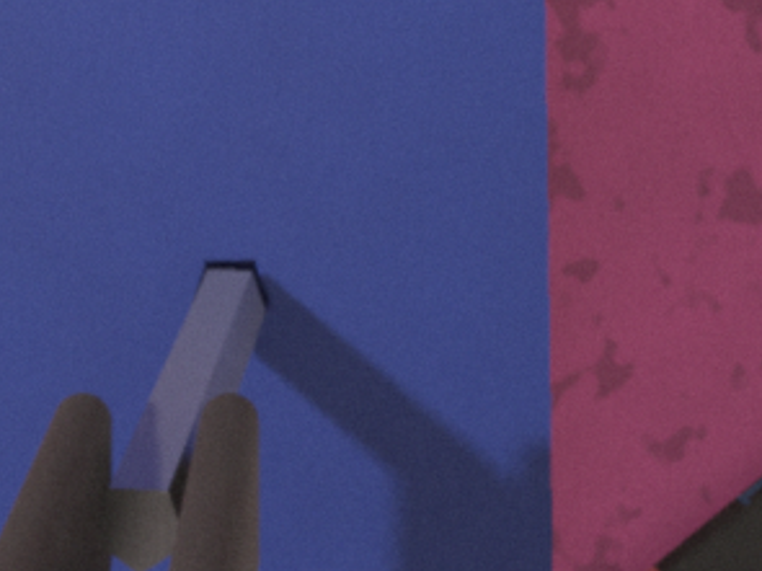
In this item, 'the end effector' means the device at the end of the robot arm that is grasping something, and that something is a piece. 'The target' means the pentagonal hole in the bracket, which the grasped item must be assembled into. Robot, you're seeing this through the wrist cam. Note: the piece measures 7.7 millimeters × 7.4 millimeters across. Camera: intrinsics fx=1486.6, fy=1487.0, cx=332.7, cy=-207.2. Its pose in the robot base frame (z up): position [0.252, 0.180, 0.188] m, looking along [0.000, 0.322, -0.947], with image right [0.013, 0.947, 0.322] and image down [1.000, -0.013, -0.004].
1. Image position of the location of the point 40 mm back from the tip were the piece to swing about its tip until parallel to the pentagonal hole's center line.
(196, 465)
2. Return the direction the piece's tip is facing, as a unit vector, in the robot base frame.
[-0.09, 0.42, -0.90]
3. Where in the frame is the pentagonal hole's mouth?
(231, 294)
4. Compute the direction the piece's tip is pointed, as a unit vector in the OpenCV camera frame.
[0.10, -0.09, 0.99]
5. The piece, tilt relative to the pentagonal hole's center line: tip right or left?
right
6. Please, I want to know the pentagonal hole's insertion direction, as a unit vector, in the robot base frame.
[0.00, 0.32, -0.95]
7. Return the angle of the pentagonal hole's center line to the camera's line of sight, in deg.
19 degrees
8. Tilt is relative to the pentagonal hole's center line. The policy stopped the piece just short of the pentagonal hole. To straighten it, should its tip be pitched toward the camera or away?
Its tip should be pitched away from the camera.
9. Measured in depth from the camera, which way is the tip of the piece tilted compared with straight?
Toward the camera
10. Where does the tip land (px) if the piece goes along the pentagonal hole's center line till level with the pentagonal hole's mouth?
(230, 294)
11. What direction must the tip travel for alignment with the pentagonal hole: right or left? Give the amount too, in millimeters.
0 mm
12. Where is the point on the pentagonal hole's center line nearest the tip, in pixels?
(230, 299)
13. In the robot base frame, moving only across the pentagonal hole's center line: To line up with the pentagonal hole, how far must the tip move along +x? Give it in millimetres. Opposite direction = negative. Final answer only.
0
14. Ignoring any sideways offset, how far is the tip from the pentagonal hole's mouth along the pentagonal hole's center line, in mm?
2 mm
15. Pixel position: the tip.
(230, 299)
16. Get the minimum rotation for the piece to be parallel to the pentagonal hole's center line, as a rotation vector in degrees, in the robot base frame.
[-6, -5, -2]
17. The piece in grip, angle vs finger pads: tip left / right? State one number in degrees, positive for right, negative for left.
6
